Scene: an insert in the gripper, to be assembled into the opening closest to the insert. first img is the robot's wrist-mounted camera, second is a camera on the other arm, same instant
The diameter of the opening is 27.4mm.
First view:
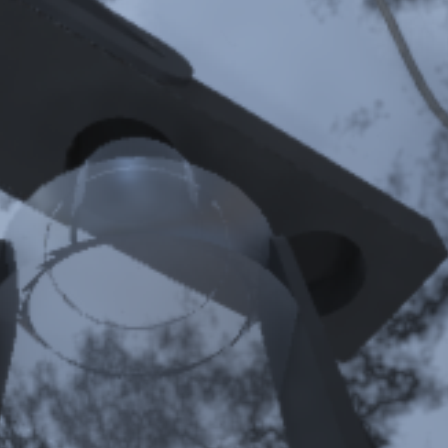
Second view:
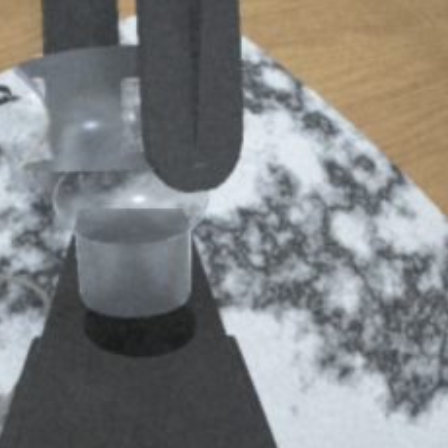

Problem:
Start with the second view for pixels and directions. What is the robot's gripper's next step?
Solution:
Tilt the insert's rear end 3 degrees to the right and 8 degrees toward the viewer, pivoting on its tip. Shift the insert 0.0011 m to the right and 0.0037 m toward the viewer. Then guide it straight in.
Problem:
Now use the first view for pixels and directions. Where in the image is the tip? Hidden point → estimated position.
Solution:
(135, 188)
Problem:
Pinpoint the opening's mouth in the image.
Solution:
(122, 172)
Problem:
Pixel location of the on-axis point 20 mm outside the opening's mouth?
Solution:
(107, 217)
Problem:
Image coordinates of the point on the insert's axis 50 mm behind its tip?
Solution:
(140, 352)
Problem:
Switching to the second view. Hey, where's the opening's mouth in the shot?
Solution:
(140, 321)
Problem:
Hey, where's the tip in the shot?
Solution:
(135, 295)
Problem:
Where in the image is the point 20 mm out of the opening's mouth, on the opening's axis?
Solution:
(141, 244)
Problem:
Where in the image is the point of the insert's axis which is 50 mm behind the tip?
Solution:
(126, 79)
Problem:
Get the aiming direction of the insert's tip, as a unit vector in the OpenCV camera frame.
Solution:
[0.04, 0.98, 0.20]
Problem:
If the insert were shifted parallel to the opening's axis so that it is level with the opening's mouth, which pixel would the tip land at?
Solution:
(135, 313)
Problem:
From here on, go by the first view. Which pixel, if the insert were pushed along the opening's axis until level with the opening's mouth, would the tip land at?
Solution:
(138, 177)
